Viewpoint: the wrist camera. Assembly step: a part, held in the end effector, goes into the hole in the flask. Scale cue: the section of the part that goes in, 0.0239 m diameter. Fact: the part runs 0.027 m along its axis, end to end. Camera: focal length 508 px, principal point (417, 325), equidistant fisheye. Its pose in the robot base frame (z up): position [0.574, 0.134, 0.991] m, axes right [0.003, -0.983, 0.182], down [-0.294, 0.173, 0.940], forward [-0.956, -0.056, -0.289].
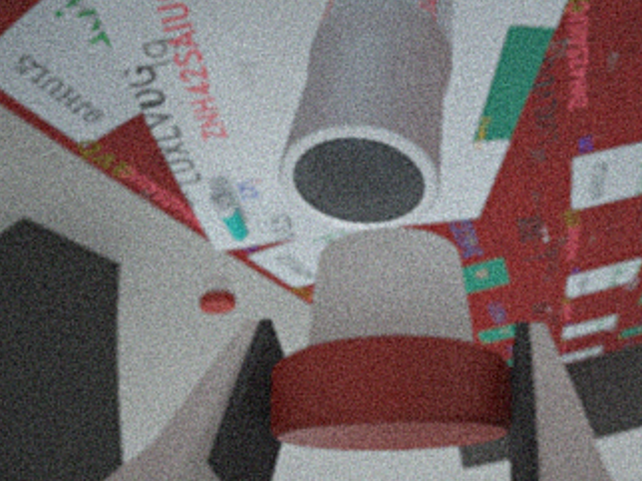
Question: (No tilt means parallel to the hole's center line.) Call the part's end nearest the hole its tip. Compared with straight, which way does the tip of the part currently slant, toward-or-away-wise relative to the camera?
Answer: Toward the camera
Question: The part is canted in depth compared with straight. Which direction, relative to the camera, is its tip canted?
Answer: Toward the camera
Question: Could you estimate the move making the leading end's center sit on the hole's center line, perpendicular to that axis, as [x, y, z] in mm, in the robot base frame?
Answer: [-5.1, 7.6, -1.2]
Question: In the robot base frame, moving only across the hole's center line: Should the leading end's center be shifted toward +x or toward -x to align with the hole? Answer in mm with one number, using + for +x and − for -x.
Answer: -5
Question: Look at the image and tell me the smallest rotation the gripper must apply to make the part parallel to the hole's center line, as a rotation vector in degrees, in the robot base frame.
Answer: [-6, 5, -1]
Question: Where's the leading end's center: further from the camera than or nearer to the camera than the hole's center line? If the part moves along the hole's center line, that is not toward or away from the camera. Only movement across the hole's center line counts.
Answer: nearer
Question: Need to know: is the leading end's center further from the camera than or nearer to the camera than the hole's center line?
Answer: nearer
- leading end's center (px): (388, 263)
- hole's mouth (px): (358, 184)
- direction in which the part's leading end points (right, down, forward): [-0.04, -0.94, 0.34]
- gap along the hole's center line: 20 mm
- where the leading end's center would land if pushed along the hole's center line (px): (399, 167)
